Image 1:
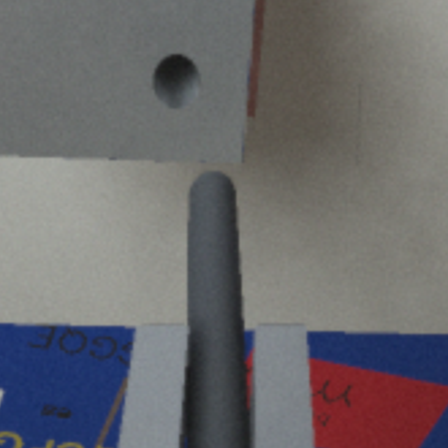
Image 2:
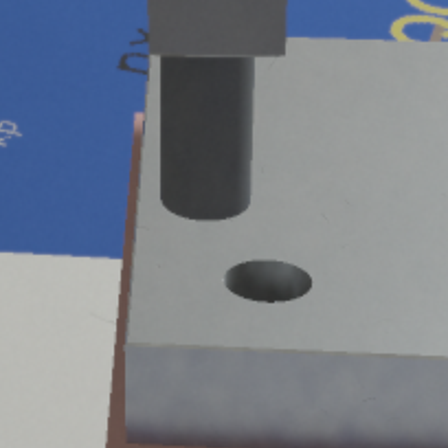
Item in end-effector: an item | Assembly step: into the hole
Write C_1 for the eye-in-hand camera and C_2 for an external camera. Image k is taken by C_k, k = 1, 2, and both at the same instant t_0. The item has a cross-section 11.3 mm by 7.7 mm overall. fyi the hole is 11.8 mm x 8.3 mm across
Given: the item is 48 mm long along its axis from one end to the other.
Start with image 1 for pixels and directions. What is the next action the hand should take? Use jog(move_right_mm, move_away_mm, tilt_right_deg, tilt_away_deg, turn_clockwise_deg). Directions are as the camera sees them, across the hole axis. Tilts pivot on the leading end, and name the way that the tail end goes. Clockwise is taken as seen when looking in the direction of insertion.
jog(-7.8, -8.0, -3, 0, 1)
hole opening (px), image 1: (176, 82)
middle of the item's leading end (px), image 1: (212, 197)
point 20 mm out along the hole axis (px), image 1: (166, 155)
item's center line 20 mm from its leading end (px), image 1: (214, 296)
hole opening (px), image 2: (267, 281)
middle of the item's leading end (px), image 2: (205, 199)
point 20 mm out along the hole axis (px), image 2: (271, 164)
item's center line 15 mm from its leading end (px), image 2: (206, 109)
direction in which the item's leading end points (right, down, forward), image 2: [0.04, 0.82, 0.58]
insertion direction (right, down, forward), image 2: [0.04, 0.85, 0.53]
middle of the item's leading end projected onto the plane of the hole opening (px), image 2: (204, 317)
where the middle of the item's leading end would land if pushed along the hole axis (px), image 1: (216, 120)
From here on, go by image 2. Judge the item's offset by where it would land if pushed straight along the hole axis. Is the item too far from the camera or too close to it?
Too close to the camera, by 8 mm.
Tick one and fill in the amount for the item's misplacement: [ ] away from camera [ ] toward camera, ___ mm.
Toward camera, 8 mm
